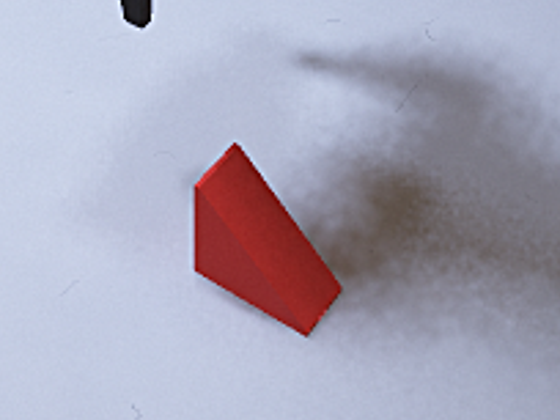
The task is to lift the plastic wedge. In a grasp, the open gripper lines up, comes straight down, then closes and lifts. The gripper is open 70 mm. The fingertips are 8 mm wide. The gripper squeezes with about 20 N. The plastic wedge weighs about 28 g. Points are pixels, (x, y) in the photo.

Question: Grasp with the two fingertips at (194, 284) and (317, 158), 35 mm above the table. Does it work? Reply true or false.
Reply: false
